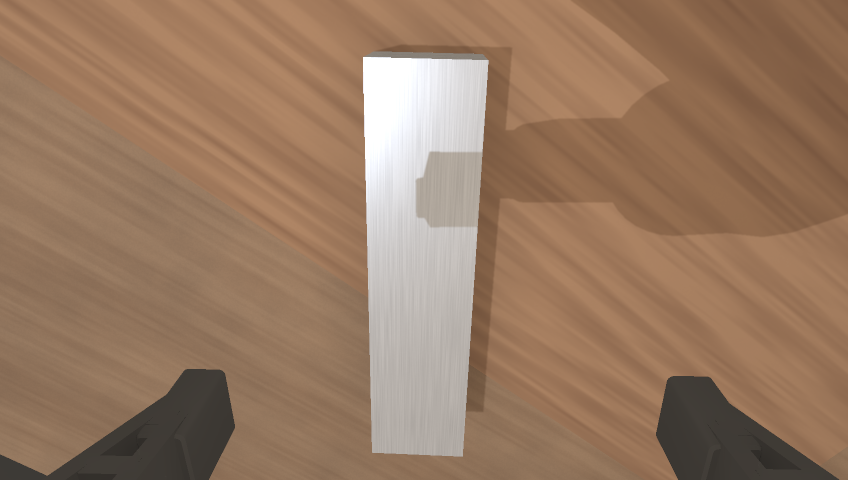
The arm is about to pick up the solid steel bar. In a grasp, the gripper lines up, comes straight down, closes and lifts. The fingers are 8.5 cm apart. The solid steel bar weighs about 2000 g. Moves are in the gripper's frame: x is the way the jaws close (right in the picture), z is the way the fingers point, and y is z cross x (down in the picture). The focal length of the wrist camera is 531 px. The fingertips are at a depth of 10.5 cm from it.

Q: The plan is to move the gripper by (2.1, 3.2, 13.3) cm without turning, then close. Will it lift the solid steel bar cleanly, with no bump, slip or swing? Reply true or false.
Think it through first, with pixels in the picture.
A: Open fingertips: (395, 261) and (584, 262)
Their height above the table: 1.1 cm
Way in: a finger hits the solid steel bar at (390, 296).
Answer: false

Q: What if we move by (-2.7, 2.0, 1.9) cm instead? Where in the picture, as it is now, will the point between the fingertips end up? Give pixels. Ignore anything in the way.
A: (331, 414)

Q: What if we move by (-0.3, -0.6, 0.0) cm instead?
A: (426, 379)

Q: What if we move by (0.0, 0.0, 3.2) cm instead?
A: (443, 317)

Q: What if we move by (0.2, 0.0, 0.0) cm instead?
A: (451, 403)

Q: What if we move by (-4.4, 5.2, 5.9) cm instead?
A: (312, 404)

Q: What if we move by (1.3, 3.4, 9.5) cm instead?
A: (475, 308)
